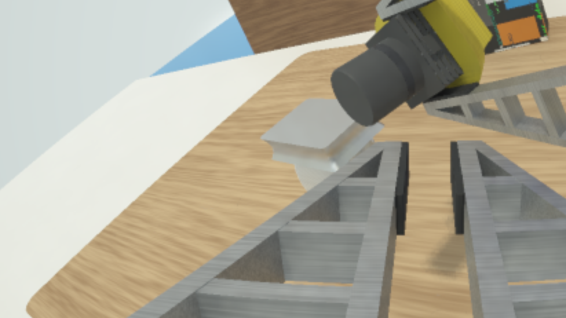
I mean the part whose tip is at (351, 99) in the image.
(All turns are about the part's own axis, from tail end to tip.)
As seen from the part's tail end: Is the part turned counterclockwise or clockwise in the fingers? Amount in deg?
clockwise, 15°

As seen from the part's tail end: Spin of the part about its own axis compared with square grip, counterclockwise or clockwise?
clockwise

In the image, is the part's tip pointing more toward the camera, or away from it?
toward

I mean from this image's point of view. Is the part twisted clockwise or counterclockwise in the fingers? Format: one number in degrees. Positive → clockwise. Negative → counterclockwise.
-15
